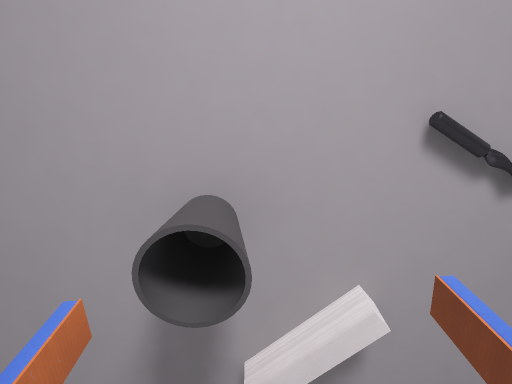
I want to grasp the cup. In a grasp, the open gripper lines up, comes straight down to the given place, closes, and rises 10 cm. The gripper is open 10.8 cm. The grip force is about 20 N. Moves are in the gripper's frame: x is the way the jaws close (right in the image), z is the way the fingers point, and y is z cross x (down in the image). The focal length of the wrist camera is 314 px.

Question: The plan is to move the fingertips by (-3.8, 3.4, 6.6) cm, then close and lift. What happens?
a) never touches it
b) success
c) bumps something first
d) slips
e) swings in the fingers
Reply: a

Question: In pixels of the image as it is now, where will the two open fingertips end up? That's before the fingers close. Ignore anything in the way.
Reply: (89, 289) and (287, 275)
